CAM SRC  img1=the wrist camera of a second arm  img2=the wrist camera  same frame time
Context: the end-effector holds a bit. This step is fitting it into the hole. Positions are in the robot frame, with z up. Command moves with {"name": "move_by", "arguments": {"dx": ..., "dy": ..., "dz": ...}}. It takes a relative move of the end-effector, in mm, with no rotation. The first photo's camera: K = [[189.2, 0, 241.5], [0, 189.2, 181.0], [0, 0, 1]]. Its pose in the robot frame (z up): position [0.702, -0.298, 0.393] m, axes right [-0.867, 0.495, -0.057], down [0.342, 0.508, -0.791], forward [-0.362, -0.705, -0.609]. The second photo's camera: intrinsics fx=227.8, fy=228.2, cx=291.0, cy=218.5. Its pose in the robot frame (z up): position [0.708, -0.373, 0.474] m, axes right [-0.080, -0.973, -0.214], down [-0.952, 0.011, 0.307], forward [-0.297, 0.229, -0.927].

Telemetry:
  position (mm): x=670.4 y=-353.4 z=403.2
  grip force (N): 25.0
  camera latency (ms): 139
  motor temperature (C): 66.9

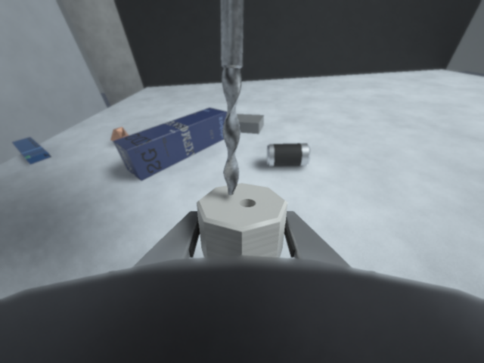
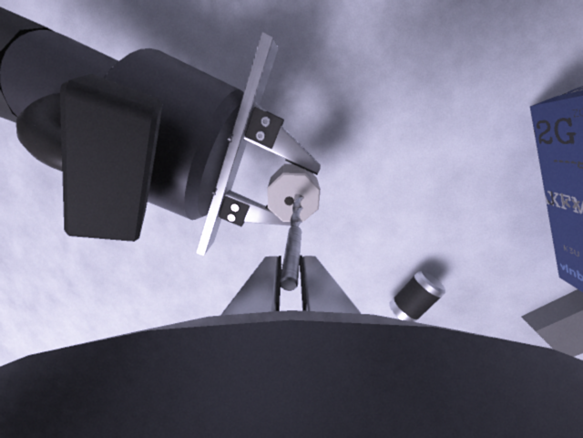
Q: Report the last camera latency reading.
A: 139 ms
